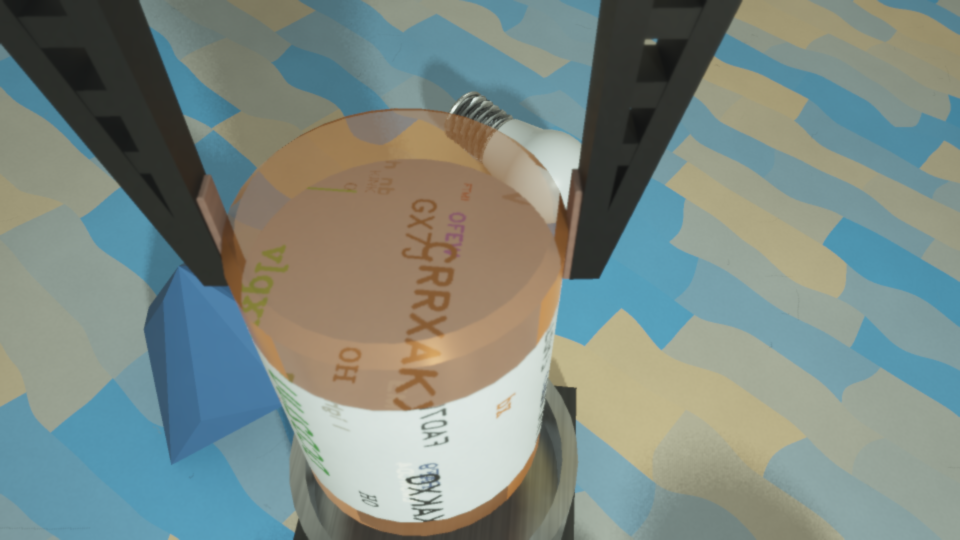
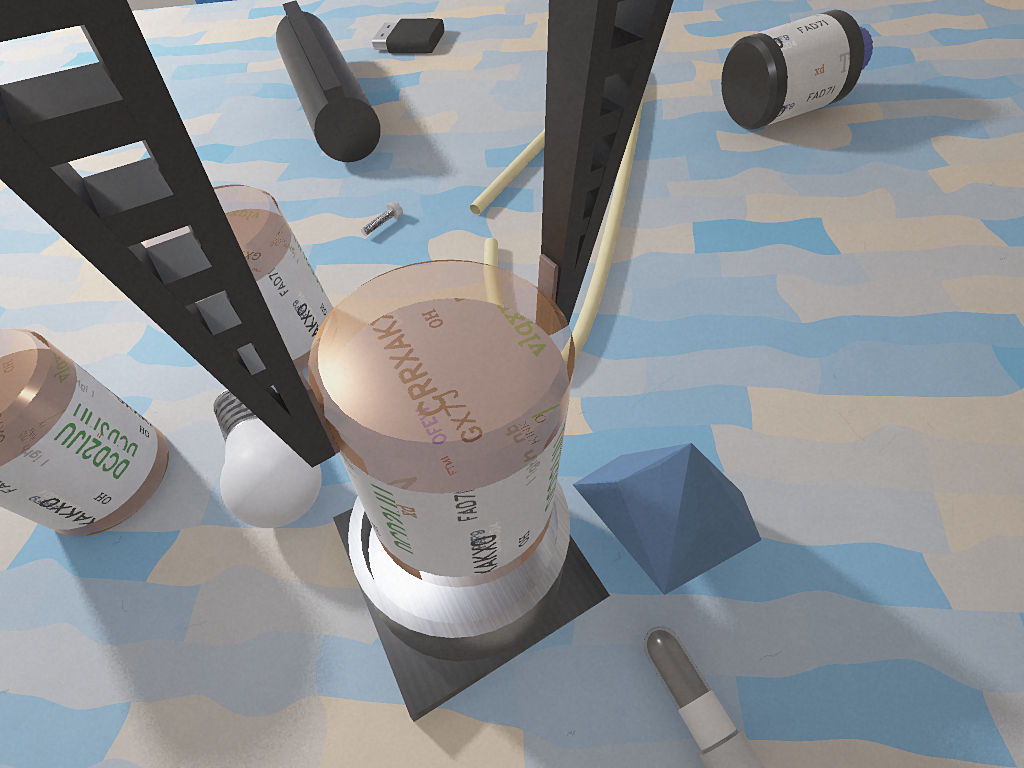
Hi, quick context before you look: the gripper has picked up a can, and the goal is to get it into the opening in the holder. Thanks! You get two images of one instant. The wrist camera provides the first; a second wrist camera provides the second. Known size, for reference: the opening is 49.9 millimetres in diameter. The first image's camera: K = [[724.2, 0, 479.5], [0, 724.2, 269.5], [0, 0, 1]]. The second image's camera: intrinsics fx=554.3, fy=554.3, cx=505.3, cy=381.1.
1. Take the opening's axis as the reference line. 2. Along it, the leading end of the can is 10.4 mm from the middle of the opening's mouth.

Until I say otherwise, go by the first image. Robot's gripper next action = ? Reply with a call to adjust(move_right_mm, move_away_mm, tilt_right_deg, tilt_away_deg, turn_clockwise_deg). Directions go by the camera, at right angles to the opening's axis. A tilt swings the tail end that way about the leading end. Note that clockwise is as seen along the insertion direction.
adjust(1.4, -0.7, 0, 0, 0)
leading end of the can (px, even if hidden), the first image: (423,422)
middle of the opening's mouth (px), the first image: (434,448)
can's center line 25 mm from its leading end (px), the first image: (413,349)
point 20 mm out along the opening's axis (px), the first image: (428,399)
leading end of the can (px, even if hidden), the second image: (463,499)
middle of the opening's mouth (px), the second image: (459,520)
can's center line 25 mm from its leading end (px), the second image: (455,444)
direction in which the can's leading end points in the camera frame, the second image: [0.00, 0.62, 0.79]
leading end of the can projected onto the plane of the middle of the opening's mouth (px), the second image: (465,518)
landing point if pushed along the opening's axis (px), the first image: (426,446)

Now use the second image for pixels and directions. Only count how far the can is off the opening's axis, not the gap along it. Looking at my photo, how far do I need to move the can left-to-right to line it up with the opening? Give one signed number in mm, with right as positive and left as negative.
-2 mm
